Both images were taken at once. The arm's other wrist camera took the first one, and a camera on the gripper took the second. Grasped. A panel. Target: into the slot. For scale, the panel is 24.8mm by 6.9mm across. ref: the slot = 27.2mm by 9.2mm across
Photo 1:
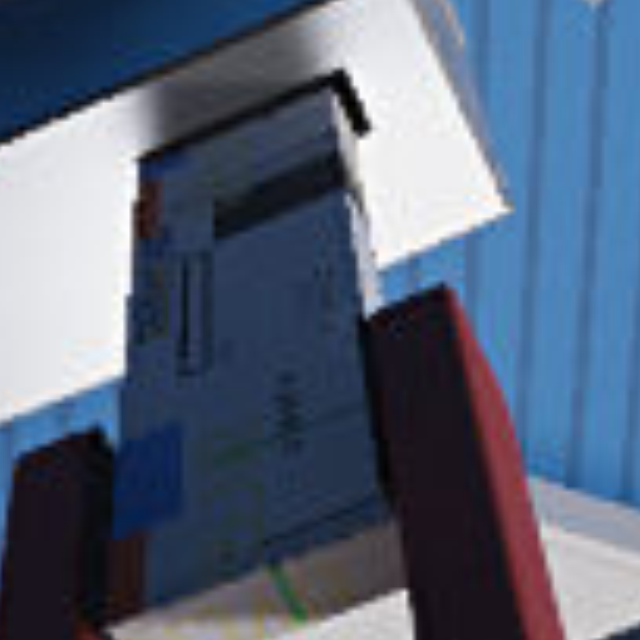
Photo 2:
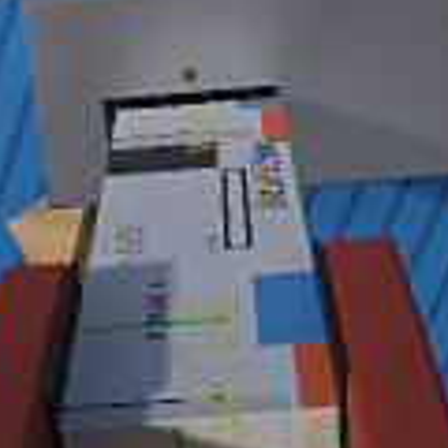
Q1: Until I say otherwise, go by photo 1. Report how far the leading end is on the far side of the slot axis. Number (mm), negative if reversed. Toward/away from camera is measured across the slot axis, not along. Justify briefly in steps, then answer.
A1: Photo 1: leading end at (245, 154), slot at (253, 144)
Photo 2: leading end at (200, 124), slot at (193, 120)
Let g be the gap along the axis, d the offset away from photo 1's camera, and s the offset to the right in photo 1
s ≈ -1.1 mm
In photo 1 it looks 1.0 mm out along the axis: 0.4 g + 0.92 d = 1.0
In photo 2 it looks 0.6 mm out along the axis: 0.33 g - 0.91 d - 0.26 s = 0.6
Solving: g = 1.8 mm, d = 0.3 mm
Answer: 0.3
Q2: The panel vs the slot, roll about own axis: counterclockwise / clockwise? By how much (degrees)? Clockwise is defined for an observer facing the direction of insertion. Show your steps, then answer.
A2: Across its leading end, its midline runs from (148, 195) to (343, 111)
Matched to the slot, that would run from (148, 195) to (343, 111)
So it's rolled about 0°
Answer: 0°
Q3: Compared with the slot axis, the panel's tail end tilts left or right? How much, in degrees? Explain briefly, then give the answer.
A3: Leading end at (245, 154)
50 mm back along its center line: (255, 366)
If it were straight, that would be at (255, 366)
The difference has a component of 0.1 px right
At about 10.63 px/mm, that's 0.1 / 10.63 = 0.0 mm
Its tail end leans asin(0.0 / 50) = 0° that way
Answer: 0°
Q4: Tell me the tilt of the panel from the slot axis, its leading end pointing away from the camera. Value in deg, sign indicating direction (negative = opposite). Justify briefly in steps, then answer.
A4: Leading end at (245, 154)
50 mm back along its center line: (255, 366)
If it were straight, that would be at (255, 366)
The difference has a component of 0.1 px away from the camera
At about 9.19 px/mm, that's 0.1 / 9.19 = 0.0 mm
Its tail end leans asin(0.0 / 50) = 0° that way
Answer: 0
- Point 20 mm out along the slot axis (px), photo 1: (258, 218)
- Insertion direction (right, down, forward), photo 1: [-0.01, -0.30, 0.96]
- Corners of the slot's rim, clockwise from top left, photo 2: (102, 99), (279, 84), (283, 141), (109, 156)
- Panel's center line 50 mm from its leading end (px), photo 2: (200, 266)
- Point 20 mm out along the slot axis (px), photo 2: (192, 167)
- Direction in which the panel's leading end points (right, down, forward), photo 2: [-0.05, -0.35, 0.94]
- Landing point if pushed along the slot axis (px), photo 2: (200, 121)
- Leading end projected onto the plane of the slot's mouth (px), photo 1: (244, 147)
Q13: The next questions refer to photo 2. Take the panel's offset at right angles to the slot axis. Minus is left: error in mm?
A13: 1.1 mm
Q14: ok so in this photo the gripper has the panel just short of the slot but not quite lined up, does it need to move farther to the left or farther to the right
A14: farther to the left
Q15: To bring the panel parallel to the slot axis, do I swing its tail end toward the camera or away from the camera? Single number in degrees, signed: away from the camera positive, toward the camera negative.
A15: 0
